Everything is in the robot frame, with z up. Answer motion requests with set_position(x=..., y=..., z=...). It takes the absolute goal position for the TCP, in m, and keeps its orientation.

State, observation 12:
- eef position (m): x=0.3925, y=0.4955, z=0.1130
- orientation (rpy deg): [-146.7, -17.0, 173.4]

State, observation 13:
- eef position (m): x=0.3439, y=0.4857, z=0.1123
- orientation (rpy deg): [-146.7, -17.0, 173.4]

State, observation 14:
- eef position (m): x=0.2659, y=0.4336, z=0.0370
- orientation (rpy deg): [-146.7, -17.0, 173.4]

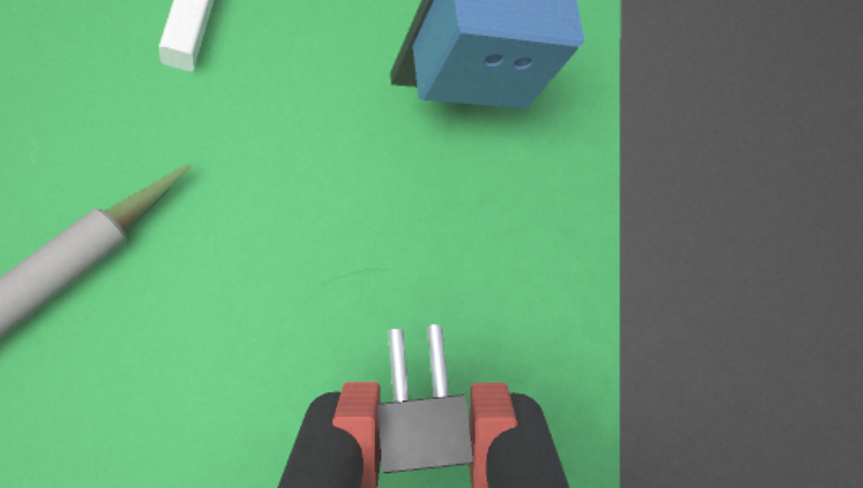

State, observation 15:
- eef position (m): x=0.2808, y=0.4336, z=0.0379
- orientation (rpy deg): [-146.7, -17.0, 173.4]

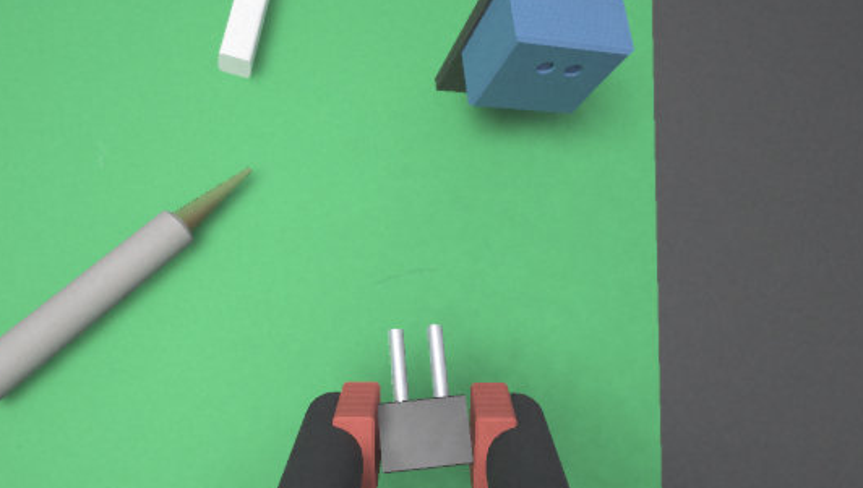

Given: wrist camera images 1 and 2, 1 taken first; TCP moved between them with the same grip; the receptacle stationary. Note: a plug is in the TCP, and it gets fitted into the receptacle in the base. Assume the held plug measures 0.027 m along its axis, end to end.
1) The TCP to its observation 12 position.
set_position(x=0.3925, y=0.4955, z=0.1130)

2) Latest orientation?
[-146.7, -17.0, 173.4]
